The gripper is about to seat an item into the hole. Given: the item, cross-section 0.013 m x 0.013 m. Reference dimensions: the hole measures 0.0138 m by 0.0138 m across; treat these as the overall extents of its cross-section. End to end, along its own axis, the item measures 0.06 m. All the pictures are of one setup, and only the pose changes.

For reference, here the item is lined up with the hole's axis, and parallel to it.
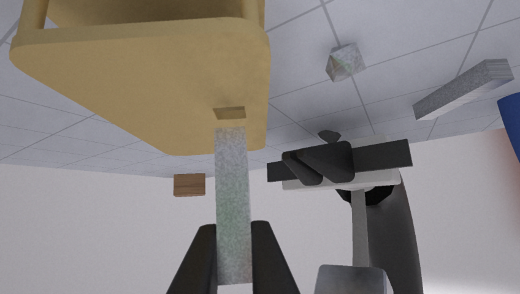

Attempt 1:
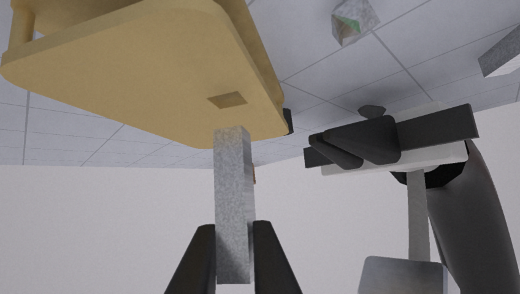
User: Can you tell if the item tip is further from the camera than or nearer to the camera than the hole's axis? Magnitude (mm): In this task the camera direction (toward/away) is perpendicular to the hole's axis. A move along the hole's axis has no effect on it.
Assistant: 6.4 mm further
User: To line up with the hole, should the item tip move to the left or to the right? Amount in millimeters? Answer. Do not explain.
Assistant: 0.7 mm left
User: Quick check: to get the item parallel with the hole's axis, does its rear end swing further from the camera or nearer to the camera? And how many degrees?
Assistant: 2 deg further
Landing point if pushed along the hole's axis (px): [230, 106]

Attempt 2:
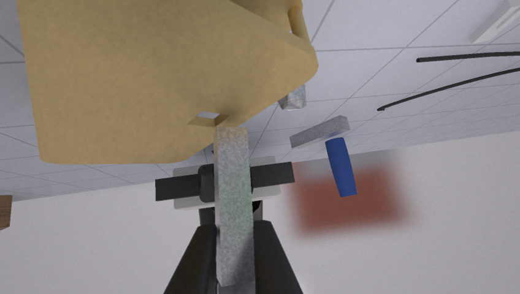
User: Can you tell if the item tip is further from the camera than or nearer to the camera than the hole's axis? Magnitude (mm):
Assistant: 5.1 mm further
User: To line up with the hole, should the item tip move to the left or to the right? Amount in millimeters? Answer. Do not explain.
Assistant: 8.2 mm left
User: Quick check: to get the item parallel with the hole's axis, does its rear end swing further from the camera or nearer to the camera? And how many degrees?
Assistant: 1 deg nearer
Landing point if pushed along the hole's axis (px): [228, 122]

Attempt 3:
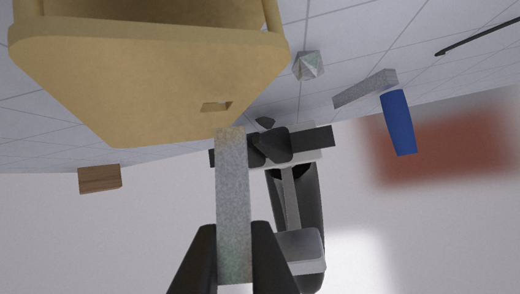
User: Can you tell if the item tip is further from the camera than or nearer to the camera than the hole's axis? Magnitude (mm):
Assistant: 4.9 mm nearer
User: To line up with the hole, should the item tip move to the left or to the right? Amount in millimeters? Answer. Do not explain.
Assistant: 4.8 mm left
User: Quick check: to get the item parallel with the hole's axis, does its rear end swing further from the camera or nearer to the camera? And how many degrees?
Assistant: 7 deg further
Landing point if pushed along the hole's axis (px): [225, 102]

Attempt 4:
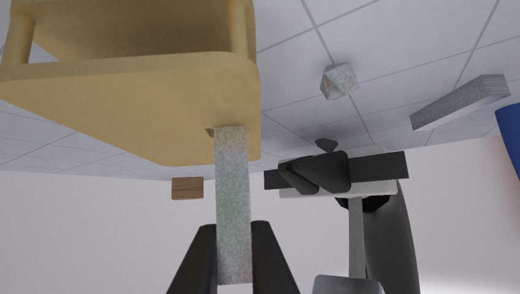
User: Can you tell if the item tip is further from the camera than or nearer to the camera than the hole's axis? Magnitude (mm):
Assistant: 2.6 mm nearer
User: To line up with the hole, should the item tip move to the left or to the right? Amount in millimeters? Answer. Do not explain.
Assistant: 3.7 mm left
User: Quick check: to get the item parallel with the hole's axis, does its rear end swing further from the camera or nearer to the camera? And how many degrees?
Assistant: 1 deg nearer
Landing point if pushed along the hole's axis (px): [231, 130]
